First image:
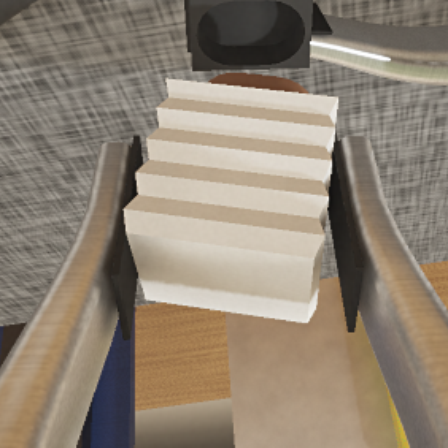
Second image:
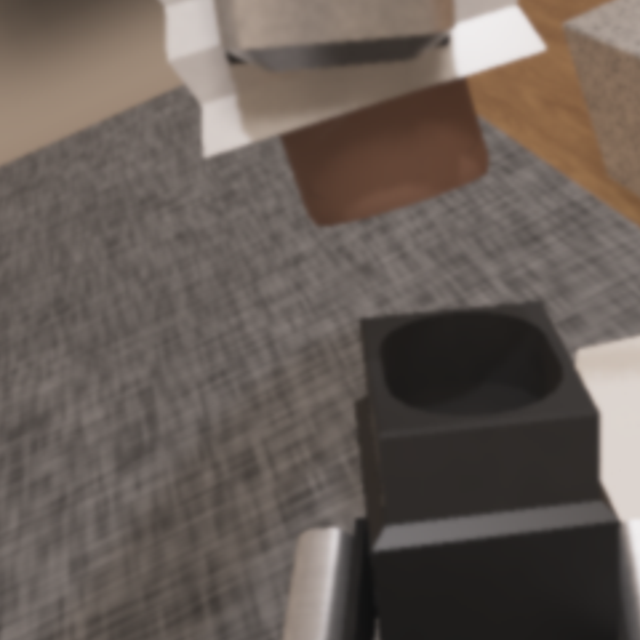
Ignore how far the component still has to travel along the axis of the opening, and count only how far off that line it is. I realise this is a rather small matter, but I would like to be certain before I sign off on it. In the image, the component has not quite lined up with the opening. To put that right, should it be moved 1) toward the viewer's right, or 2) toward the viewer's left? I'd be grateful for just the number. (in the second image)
1
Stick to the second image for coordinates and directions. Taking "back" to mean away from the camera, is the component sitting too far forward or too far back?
too far forward
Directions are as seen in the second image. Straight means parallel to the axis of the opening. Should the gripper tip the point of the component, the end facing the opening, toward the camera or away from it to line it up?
Away from it
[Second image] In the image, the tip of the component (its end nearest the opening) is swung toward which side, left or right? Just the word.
right
